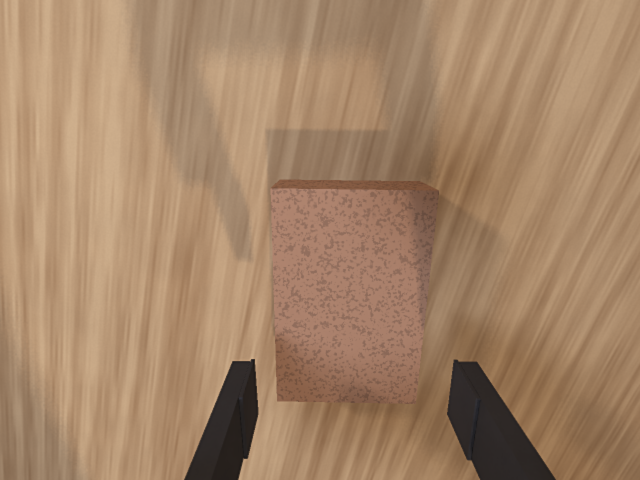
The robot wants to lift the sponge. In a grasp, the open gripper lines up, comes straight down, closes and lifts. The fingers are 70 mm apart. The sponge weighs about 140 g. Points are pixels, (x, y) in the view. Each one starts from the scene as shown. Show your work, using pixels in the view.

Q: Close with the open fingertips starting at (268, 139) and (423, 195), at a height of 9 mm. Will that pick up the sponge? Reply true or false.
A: Way in: a finger hits the sponge at (437, 203).
Answer: false

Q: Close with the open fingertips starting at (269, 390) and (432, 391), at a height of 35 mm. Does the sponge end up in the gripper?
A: Way in: clear.
Between the pads: nothing. They close 7 mm short of it.
Answer: No

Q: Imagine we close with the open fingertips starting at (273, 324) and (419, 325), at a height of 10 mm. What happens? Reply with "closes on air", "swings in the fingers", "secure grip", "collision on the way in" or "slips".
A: Way in: clear.
The fingers overlap it by 17 mm from their tips.
Width at the pads: 63 mm
Once gripped, the pads press on it head-on.
Weight: about 140 g
Center of mass: (347, 292), 19 mm horizontally from the middle of where it's gripped
The pads can hold that.
Answer: secure grip
